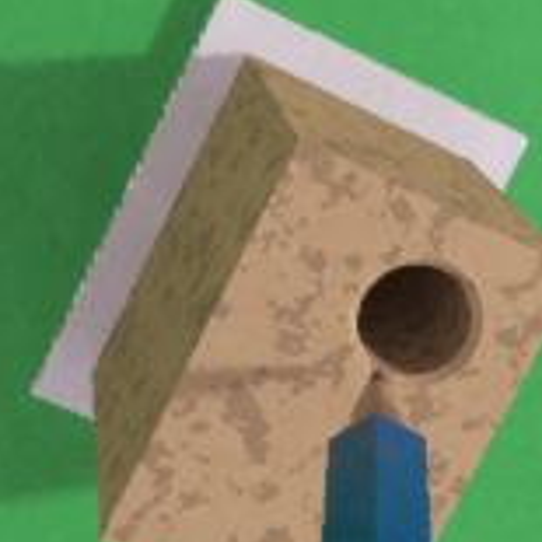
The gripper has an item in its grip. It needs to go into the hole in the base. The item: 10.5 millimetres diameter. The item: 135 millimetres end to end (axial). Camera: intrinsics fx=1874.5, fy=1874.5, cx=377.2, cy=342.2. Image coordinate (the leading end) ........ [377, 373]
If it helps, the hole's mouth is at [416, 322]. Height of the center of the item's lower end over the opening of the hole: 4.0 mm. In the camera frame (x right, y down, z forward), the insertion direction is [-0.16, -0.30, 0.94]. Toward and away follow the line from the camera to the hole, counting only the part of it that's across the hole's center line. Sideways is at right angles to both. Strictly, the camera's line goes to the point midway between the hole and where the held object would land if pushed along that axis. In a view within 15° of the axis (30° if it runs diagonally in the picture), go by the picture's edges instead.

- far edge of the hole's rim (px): [442, 370]
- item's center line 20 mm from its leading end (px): [377, 446]
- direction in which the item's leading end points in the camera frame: [0.00, -0.33, 0.94]
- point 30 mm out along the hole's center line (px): [474, 417]
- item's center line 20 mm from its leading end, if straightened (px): [411, 439]
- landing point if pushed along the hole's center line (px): [371, 362]

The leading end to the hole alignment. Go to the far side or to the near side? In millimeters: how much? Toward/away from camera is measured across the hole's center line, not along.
near side, 1 mm

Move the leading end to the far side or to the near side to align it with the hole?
near side

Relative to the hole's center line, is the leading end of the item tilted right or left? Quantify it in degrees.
right, 9°

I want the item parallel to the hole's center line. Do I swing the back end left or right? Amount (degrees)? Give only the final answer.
right, 9°
